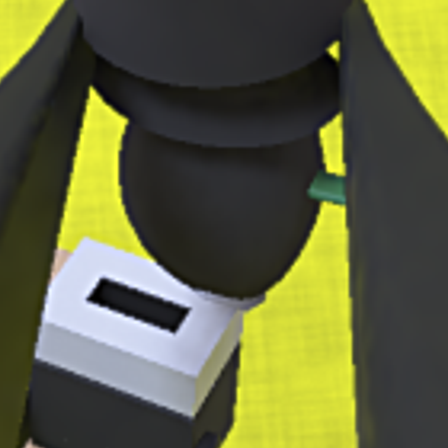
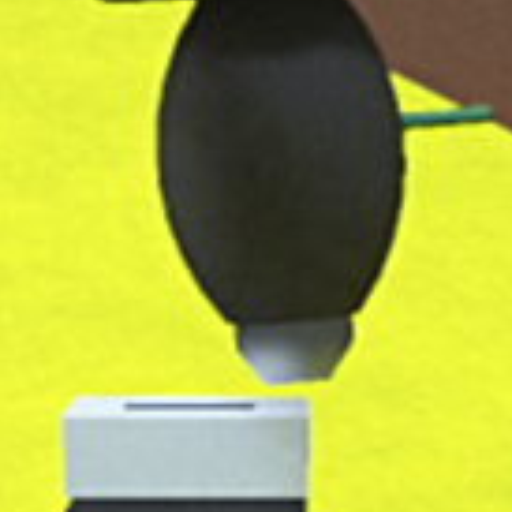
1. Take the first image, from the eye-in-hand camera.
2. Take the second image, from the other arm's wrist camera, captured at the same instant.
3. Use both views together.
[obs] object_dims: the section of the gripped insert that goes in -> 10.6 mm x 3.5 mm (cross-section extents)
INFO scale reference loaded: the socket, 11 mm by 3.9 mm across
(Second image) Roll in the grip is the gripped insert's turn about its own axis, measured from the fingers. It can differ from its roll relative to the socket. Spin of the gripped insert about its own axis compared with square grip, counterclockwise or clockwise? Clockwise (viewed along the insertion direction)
Clockwise
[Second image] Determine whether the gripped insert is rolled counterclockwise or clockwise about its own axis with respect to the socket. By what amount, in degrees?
Counterclockwise, 1 degree
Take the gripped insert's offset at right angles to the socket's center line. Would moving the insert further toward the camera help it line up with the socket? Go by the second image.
Yes
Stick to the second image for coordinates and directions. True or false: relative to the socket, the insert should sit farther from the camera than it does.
False
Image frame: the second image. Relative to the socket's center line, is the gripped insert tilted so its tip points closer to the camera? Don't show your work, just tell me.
No
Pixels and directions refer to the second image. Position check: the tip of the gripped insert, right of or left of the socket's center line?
Right
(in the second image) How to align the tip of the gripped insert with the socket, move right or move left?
Left
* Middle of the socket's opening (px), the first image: (138, 304)
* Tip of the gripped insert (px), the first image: (228, 300)
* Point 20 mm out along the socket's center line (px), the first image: (142, 176)
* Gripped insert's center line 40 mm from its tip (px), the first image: (214, 25)
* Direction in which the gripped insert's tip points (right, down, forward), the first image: [0.02, 0.77, 0.63]
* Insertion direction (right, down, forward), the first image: [-0.07, 0.78, 0.62]
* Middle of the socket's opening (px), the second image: (189, 406)
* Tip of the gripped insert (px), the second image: (297, 382)
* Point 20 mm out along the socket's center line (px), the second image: (186, 172)
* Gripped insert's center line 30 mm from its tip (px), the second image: (270, 32)
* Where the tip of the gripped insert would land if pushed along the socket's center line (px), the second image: (297, 401)
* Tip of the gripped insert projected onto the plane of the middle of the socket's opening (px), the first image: (227, 310)
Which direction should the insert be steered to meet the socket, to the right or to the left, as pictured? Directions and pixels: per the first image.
It should be steered to the left.
